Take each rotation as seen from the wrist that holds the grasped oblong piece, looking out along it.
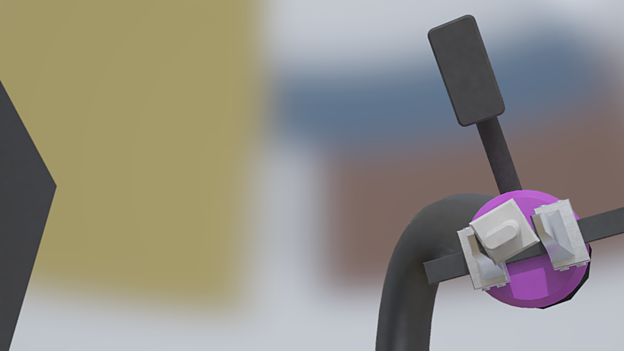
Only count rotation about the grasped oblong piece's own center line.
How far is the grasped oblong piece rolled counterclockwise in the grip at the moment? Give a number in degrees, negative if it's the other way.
-14
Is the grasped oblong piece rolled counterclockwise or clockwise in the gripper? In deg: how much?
Clockwise, 14°
